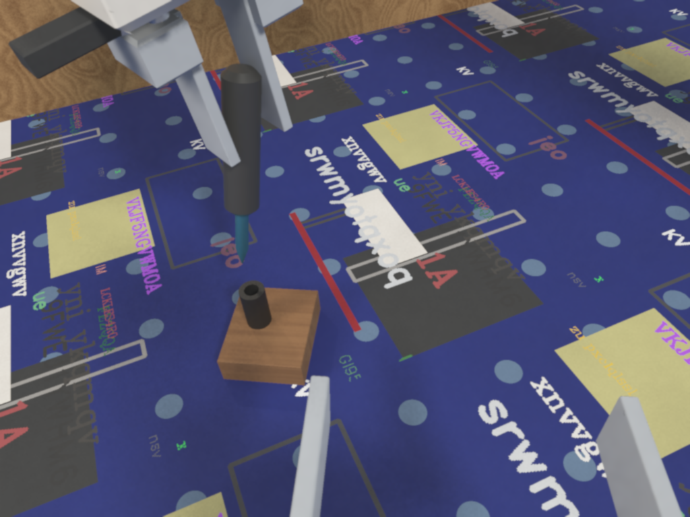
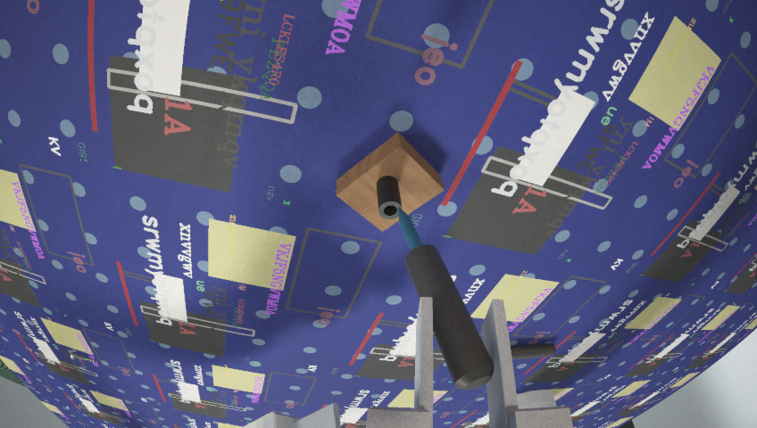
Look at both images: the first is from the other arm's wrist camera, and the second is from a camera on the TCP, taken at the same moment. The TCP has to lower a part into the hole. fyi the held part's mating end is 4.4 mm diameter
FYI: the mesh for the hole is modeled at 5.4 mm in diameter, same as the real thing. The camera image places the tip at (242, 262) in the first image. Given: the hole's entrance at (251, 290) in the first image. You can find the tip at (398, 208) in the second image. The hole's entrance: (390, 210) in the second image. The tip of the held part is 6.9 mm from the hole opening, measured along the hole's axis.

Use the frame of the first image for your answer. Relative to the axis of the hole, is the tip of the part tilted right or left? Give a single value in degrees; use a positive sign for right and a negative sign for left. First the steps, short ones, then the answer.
Tip at (242, 262)
50 mm back along its center line: (241, 134)
If it were straight, that would be at (209, 144)
The difference has a component of 33.3 px right
At about 3.4 px/mm, that's 33.3 / 3.4 = 9.8 mm
Its tail end leans asin(9.8 / 50) = 11° that way, so its tip points left
=> -11
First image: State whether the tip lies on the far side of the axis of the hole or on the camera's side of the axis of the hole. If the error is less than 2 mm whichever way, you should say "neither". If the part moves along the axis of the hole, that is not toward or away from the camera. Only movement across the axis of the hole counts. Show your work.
The first image: tip at (242, 262), hole at (251, 290)
The second image: tip at (398, 208), hole at (390, 210)
Let g be the gap along the axis, d the offset away from the first image's camera, and s the offset to the right in the first image
s ≈ -0.7 mm
In the first image it looks 10.2 mm out along the axis: 0.69 g + 0.73 d = 10.2
In the second image it looks -0.6 mm out along the axis: 0.66 g - 0.65 d + 0.38 s = -0.6
Solving: g = 6.9 mm, d = 7.5 mm
=> Far side
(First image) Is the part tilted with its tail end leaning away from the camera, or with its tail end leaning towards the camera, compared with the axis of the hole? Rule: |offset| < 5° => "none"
none
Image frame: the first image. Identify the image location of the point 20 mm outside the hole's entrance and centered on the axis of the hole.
(240, 249)
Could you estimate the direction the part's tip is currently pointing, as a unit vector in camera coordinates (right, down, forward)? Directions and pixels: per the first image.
[-0.11, 0.78, 0.62]
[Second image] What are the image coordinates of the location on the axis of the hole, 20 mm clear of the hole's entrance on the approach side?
(395, 247)
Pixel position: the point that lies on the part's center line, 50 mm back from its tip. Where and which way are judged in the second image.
(450, 321)
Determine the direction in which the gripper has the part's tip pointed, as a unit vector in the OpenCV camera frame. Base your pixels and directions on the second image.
[-0.26, -0.65, 0.71]
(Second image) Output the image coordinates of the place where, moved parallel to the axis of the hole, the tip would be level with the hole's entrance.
(397, 196)
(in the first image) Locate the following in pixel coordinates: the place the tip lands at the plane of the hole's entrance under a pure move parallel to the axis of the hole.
(245, 276)
